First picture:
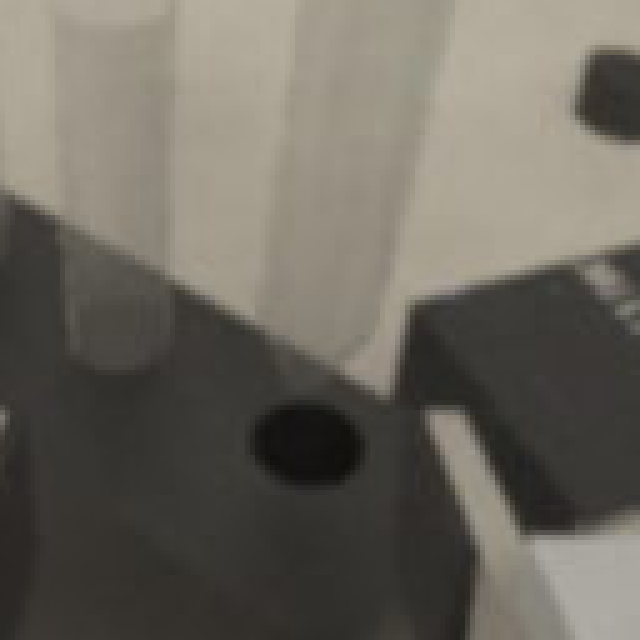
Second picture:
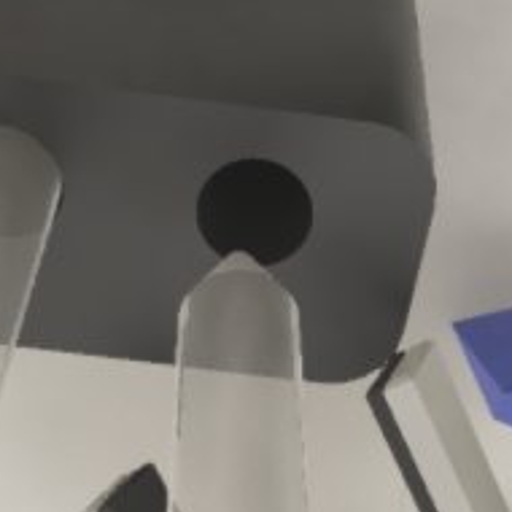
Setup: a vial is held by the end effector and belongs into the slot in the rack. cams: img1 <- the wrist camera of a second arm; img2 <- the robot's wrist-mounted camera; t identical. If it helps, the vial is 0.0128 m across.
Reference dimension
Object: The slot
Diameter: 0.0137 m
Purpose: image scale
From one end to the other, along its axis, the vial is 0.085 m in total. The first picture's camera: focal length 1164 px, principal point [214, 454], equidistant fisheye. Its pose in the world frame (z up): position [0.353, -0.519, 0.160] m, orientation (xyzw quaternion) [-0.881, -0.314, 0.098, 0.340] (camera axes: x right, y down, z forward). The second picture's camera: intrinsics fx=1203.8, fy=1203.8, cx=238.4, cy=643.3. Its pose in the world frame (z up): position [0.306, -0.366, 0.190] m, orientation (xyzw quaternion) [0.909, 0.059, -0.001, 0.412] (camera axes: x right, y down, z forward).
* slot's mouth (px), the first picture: [307, 443]
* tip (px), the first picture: [302, 385]
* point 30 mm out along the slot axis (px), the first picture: [337, 239]
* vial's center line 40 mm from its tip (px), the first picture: [363, 74]
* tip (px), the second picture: [238, 264]
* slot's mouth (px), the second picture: [254, 214]
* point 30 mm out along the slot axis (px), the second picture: [241, 368]
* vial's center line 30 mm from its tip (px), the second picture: [238, 434]
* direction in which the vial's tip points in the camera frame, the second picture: [0.00, -0.75, 0.66]
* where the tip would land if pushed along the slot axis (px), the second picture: [243, 220]
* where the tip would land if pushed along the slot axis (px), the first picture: [294, 443]
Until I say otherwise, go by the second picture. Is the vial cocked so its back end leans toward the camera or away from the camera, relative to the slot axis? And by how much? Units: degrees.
0 deg
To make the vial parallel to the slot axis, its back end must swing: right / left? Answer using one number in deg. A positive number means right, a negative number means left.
-3
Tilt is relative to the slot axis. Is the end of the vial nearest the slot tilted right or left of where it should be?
left
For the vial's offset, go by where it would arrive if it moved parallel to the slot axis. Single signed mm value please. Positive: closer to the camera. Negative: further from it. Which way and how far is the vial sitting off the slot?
-0.9
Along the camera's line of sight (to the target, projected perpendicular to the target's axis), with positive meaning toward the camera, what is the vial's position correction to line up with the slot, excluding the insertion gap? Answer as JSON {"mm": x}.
{"mm": 0.9}
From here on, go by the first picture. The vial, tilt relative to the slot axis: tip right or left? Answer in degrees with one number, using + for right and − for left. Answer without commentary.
-3
